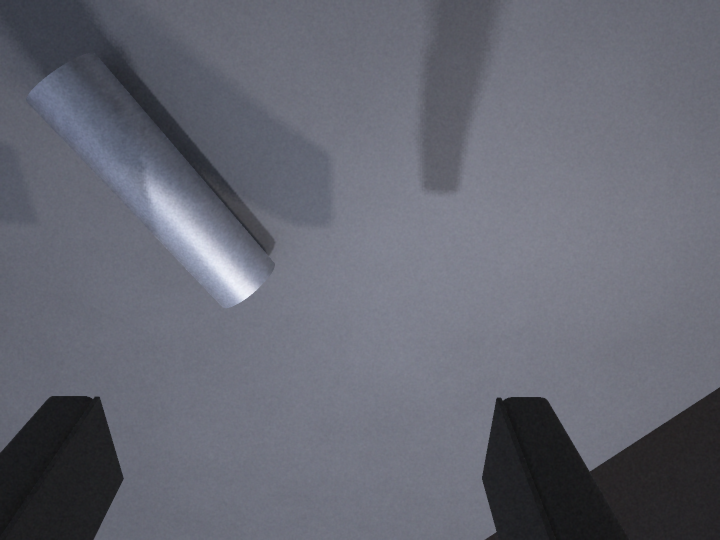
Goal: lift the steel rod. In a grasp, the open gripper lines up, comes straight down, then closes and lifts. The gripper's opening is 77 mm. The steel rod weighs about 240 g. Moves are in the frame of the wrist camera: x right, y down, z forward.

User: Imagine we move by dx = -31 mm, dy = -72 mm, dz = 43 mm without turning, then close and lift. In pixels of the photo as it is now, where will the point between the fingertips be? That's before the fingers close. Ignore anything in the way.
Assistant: [211, 143]

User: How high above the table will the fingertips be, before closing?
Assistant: 11 mm

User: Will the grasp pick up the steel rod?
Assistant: No

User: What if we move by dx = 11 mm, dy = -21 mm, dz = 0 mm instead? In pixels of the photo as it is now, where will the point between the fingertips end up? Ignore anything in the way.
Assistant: [355, 337]

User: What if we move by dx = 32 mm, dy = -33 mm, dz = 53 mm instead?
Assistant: [424, 275]

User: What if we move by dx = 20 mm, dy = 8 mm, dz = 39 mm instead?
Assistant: [388, 420]

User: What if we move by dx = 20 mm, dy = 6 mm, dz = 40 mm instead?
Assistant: [387, 413]

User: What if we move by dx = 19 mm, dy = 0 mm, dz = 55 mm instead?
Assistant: [383, 379]

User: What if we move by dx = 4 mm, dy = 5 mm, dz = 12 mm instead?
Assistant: [326, 444]
